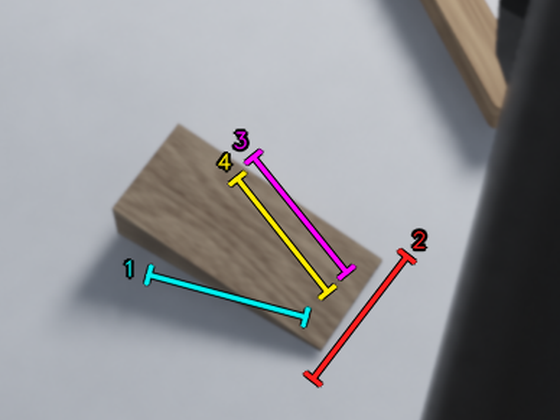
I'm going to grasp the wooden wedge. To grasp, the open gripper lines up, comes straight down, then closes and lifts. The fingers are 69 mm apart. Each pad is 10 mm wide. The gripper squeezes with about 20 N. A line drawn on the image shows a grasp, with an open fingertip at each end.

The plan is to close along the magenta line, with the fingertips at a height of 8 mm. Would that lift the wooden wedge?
No.
